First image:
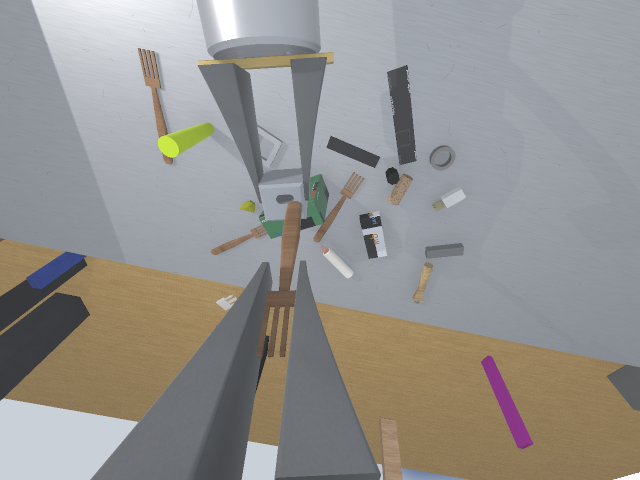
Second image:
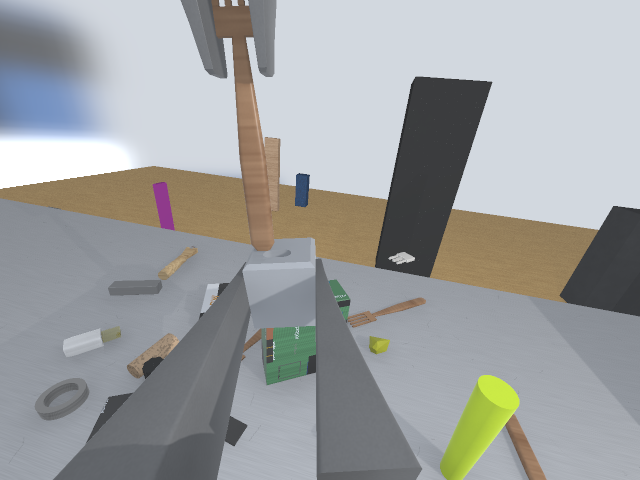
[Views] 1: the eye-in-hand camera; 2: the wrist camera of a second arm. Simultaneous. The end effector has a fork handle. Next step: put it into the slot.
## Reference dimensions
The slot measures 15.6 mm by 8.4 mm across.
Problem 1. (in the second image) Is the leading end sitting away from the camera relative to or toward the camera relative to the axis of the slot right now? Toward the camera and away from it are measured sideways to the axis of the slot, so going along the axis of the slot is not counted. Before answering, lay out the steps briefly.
The second image: leading end at [263, 249], slot at [277, 253]
The first image: leading end at [294, 202], slot at [285, 199]
Let g be the gap along the axis, d the offset away from the second image's camera, and s the offset to the right in the second image
s ≈ -7.2 mm
In the second image it looks 3.1 mm out along the axis: 0.88 g + 0.47 d + 0.01 s = 3.1
In the first image it looks 0.9 mm out along the axis: 0.42 g + 0.76 d + 0.49 s = 0.9
Solving: g = 0.7 mm, d = 5.4 mm
Answer: Away
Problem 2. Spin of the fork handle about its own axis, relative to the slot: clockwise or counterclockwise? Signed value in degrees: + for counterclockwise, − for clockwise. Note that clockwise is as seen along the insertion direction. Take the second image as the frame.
-2
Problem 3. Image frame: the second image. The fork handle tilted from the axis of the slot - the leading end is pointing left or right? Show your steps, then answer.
Leading end at [263, 249]
50 mm back along its center line: [252, 156]
If it were straight, that would be at [249, 157]
The difference has a component of 3.5 px right
At about 2.11 px/mm, that's 3.5 / 2.11 = 1.7 mm
Its rear end leans asin(1.7 / 50) = 2° that way, so its leading end points left
Answer: Left
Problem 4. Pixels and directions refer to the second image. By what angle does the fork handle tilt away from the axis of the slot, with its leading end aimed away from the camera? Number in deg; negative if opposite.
-6
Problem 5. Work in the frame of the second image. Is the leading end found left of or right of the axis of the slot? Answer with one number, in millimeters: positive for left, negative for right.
7.2
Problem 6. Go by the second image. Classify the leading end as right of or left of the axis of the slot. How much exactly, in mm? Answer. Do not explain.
Left, 7.2 mm
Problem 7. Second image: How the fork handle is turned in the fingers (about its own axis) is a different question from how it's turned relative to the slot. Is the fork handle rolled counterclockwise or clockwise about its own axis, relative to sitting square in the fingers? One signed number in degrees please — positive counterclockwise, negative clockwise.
0
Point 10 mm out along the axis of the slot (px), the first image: [283, 204]
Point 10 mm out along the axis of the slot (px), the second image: [275, 237]
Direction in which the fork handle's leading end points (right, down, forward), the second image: [0.02, 0.93, 0.36]
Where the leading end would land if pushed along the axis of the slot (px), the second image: [263, 250]
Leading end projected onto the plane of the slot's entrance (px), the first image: [294, 202]
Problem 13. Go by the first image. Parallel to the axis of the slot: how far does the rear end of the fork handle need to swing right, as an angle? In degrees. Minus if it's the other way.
-1
